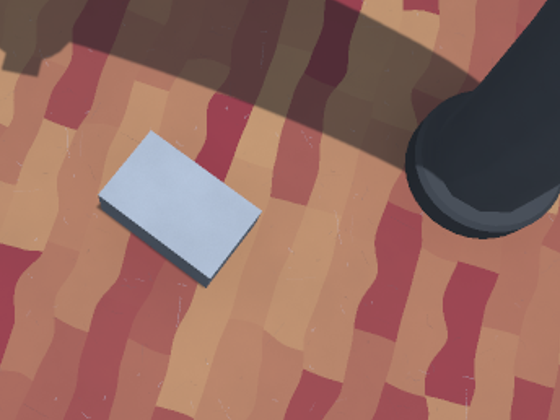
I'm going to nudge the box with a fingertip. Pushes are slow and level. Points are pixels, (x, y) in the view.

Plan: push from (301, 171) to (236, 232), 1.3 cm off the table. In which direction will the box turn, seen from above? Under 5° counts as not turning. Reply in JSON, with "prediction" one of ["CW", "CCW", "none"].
{"prediction": "CW"}
